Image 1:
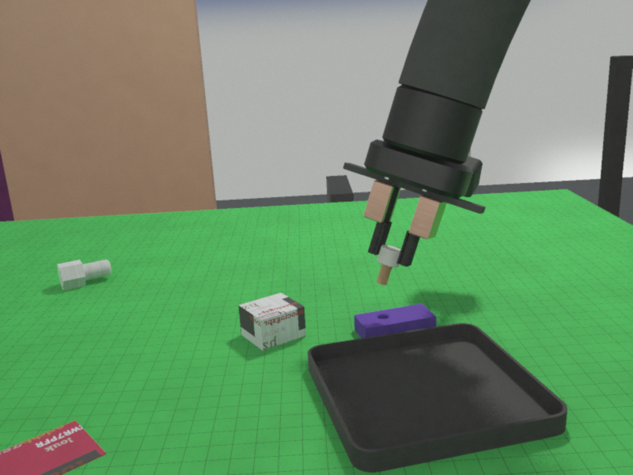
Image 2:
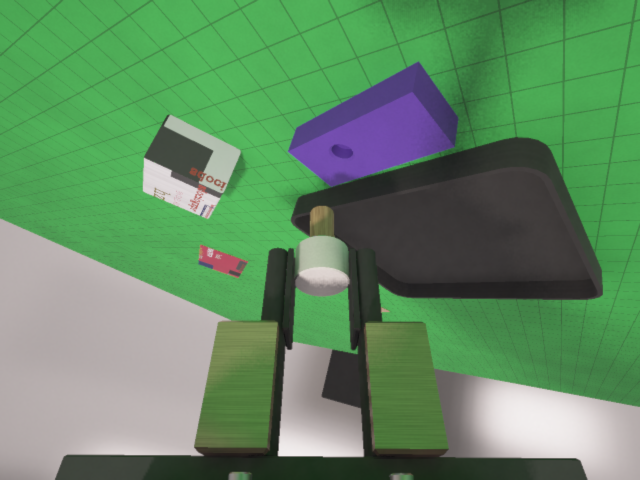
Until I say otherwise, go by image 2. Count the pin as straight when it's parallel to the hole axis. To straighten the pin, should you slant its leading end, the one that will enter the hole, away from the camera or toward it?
toward

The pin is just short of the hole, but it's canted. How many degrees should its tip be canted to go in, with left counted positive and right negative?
-12°

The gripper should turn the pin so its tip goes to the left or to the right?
So the tip goes to the right.

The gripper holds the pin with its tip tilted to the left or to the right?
The tip is tilted to the left.

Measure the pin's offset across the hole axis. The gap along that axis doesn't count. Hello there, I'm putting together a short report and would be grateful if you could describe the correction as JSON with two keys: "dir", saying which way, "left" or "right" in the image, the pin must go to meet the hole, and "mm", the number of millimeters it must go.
{"dir": "right", "mm": 1}

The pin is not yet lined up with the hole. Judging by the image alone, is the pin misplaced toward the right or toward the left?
Toward the left

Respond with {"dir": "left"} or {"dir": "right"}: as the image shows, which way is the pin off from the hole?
{"dir": "left"}
